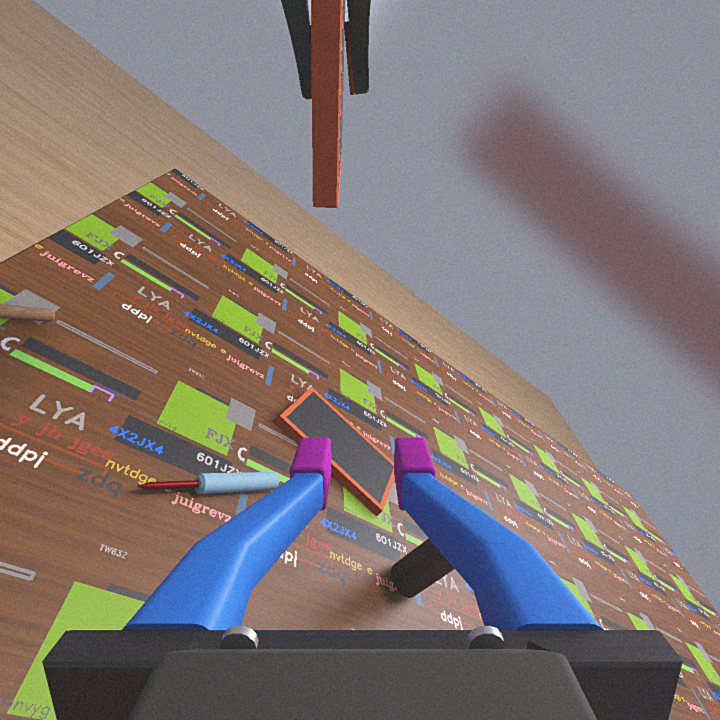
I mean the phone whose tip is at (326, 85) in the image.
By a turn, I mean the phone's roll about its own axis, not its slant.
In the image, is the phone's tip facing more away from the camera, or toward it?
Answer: Toward

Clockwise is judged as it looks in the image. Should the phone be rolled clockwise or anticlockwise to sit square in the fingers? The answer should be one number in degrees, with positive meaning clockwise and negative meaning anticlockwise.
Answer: -8.1

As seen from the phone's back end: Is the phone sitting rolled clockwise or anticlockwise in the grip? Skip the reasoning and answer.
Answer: Anticlockwise

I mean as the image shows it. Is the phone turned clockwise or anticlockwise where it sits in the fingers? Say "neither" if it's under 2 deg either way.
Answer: Clockwise
